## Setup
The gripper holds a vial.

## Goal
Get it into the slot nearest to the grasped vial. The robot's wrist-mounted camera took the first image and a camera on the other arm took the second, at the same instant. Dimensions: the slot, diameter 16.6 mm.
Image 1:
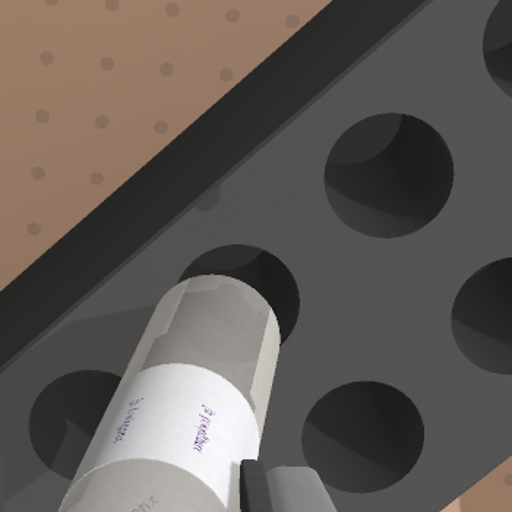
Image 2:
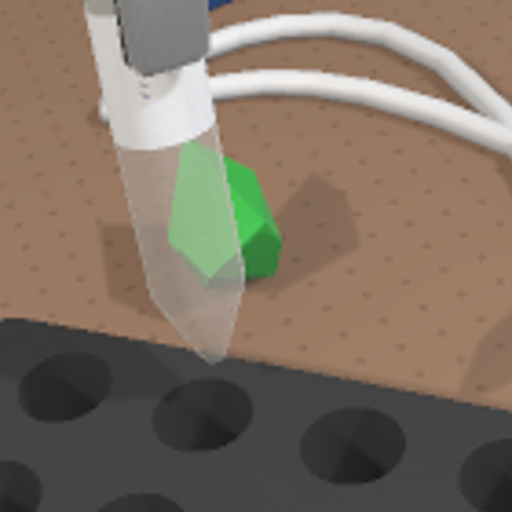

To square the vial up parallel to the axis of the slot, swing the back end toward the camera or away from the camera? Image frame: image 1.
Away

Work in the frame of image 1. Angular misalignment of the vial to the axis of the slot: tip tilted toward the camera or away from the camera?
Away

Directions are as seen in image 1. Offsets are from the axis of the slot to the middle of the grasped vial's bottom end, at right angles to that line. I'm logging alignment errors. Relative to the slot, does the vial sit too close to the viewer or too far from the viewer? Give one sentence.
It sits too close to the viewer.

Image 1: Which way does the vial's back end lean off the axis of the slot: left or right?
Left

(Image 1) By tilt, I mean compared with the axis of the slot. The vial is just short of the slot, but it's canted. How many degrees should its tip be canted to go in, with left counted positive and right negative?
+9°
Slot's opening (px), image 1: (236, 304)
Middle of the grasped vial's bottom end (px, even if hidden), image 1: (227, 298)
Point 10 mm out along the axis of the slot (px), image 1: (241, 333)
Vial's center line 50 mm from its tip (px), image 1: (165, 483)
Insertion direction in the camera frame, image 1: [-0.02, -0.27, 0.96]
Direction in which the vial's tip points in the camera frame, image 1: [0.15, -0.24, 0.96]
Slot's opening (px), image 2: (202, 414)
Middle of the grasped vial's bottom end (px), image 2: (214, 356)
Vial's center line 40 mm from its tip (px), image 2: (164, 129)
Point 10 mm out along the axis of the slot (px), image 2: (192, 370)
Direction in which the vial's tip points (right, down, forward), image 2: [0.07, 0.75, 0.65]
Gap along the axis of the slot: 9.2 mm
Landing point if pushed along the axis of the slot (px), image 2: (222, 397)
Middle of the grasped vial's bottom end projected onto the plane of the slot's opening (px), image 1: (223, 272)

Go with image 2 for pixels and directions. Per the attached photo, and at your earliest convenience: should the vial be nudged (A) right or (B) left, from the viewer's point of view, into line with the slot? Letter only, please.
B

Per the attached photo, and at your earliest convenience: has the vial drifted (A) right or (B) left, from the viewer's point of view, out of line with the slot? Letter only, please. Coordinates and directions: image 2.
A
